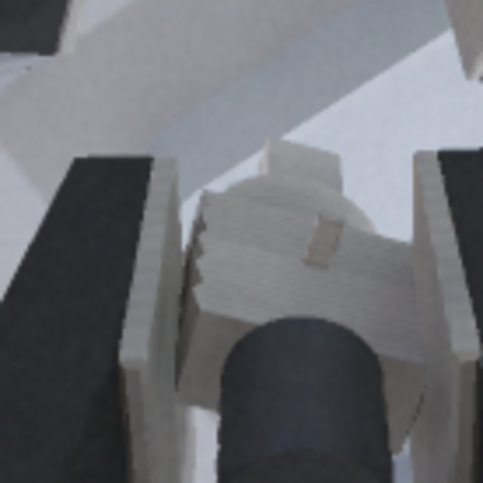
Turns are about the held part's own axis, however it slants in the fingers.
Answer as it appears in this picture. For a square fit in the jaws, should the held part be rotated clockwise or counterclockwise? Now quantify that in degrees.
counterclockwise, 18°
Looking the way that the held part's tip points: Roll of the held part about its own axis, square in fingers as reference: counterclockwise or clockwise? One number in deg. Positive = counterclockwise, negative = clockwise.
-18
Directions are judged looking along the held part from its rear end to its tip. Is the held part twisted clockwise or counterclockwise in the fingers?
clockwise
